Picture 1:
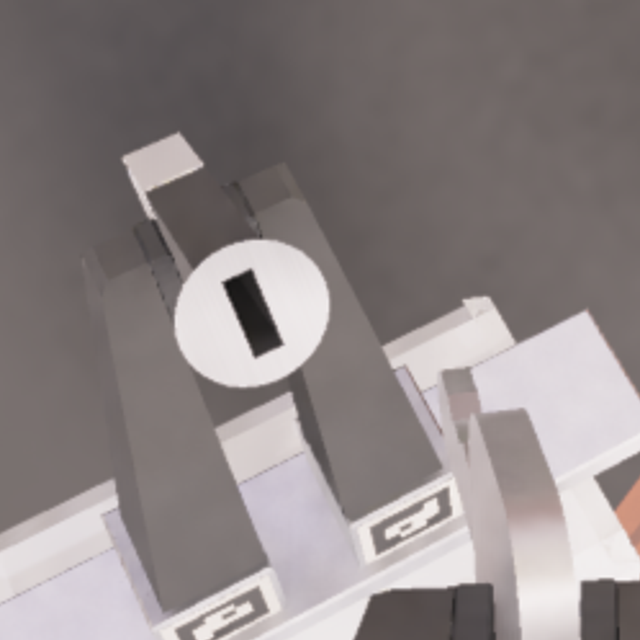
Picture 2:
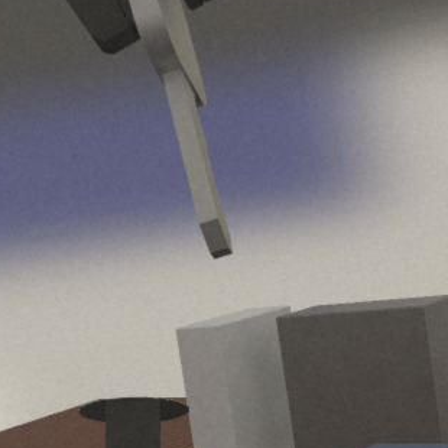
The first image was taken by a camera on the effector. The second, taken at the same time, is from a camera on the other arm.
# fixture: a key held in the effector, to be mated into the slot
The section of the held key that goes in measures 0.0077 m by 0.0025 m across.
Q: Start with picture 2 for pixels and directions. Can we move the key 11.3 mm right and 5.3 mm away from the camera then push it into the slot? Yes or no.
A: No. That move goes the wrong way. Tilt the key's back end 11 degrees right, pivoting on its leading end. Turn it 17 degrees counterclockwise, as seen from its back end. Shift the key 11.3 mm left and 5.3 mm away from the camera. Then push it straight in.
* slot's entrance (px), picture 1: (253, 313)
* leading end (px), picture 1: (452, 382)
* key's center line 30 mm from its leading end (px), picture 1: (507, 563)
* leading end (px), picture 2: (221, 253)
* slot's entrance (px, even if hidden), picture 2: (134, 411)
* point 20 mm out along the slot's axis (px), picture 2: (133, 260)
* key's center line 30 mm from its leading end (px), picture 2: (171, 54)
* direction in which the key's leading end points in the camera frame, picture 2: [0.23, 0.91, -0.34]
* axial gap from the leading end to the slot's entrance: 18.7 mm
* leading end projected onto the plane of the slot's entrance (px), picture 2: (227, 398)
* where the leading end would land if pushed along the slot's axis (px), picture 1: (388, 309)
